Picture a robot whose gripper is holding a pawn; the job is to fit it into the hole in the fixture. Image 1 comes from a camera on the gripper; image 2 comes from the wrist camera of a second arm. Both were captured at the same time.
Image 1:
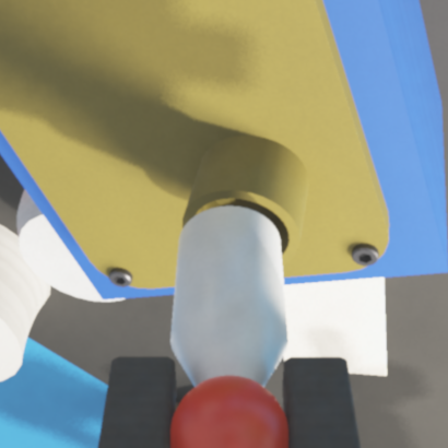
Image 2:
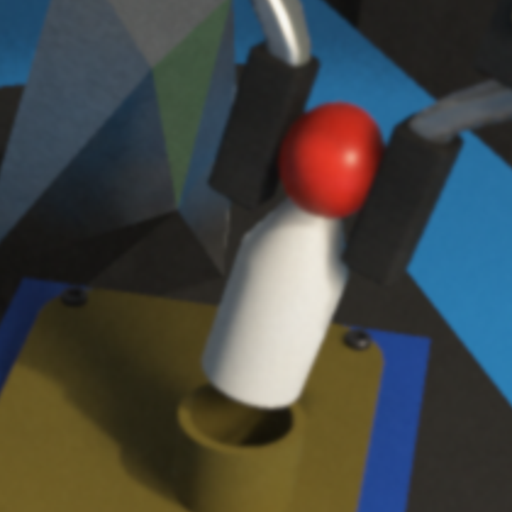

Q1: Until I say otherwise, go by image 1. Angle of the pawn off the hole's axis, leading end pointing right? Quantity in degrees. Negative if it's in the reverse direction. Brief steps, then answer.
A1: Leading end at (229, 243)
30 mm back along its center line: (229, 401)
If it were straight, that would be at (187, 411)
The difference has a component of 38.3 px right
At about 7.66 px/mm, that's 38.3 / 7.66 = 5.0 mm
Its rear end leans asin(5.0 / 30) = 10° that way, so its leading end points left
Final answer: -10
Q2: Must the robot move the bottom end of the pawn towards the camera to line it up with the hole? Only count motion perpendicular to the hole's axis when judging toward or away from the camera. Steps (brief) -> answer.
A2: Image 1: leading end at (229, 243), hole at (240, 233)
Image 2: leading end at (250, 376), hole at (242, 416)
Let g be the gap along the axis, d the offset away from image 1's camera, and s the offset to the right in image 1
s ≈ -1.4 mm
In image 1 it looks 1.9 mm out along the axis: 0.75 g + 0.66 d = 1.9
In image 2 it looks 6.1 mm out along the axis: 0.83 g - 0.46 d - 0.31 s = 6.1
Solving: g = 5.2 mm, d = -3.0 mm
Final answer: no
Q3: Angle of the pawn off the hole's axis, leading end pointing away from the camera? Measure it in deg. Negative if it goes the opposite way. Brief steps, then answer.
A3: If it were straight, the pawn would be seen about 50° from end-on
It's seen about 42° from end-on
Its rear end leans 50 - 42 = 8° towards the camera, so its leading end points away from the camera
Final answer: +8
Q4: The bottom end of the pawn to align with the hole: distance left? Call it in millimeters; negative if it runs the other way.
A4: -1.4
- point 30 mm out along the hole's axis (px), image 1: (202, 390)
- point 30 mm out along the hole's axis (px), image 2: (264, 236)
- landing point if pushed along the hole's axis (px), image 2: (246, 404)
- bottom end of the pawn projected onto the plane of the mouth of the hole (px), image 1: (235, 220)
